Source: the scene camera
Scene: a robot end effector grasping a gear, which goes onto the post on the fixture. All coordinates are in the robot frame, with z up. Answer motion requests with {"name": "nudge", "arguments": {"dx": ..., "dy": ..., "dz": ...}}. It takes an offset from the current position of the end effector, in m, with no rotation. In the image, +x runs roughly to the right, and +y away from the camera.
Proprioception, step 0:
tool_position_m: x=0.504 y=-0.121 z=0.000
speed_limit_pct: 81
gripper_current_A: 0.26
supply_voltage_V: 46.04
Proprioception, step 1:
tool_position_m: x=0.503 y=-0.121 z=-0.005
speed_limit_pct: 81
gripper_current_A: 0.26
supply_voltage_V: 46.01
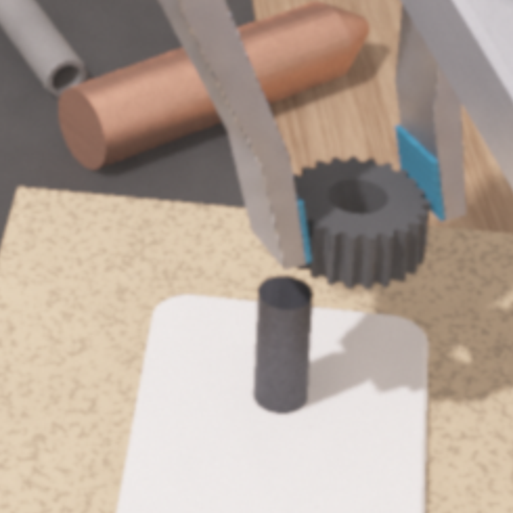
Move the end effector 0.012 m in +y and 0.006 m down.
{"name": "nudge", "arguments": {"dx": 0.000, "dy": 0.012, "dz": -0.006}}
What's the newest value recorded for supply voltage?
46.01 V
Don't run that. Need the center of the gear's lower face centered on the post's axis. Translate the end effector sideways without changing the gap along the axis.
{"name": "nudge", "arguments": {"dx": -0.016, "dy": -0.004, "dz": 0.000}}
